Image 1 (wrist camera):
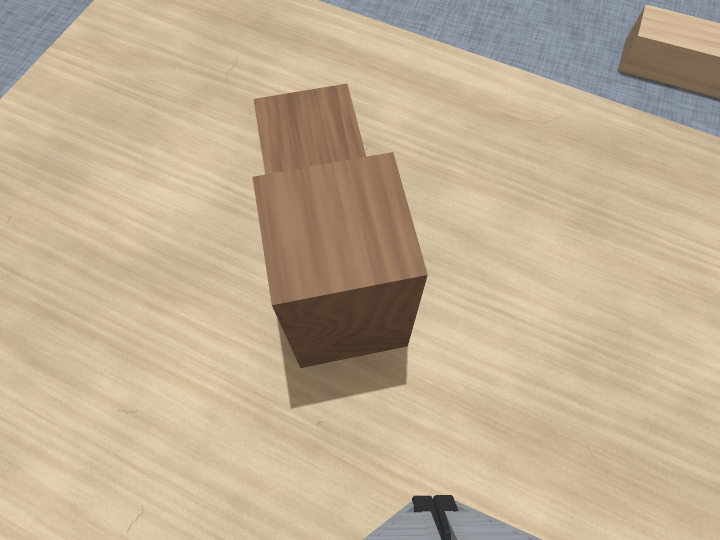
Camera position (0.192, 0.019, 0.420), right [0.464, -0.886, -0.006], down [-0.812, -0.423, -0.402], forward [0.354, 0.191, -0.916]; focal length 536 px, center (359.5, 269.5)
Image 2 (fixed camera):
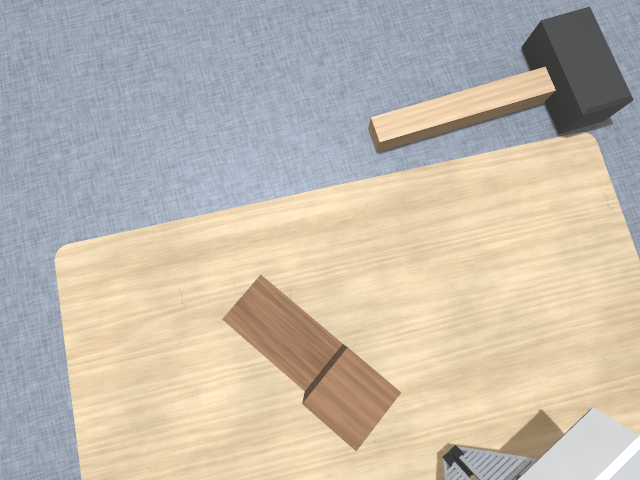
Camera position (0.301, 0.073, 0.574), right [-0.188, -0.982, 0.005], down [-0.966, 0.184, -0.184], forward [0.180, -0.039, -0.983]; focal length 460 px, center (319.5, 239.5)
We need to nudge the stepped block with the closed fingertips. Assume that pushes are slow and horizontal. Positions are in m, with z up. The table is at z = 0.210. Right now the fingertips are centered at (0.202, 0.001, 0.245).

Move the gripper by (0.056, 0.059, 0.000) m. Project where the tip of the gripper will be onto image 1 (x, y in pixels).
(347, 270)

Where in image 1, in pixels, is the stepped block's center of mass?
(332, 236)

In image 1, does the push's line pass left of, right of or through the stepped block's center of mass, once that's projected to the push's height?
Through it

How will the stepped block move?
It slides along with almost no turn.
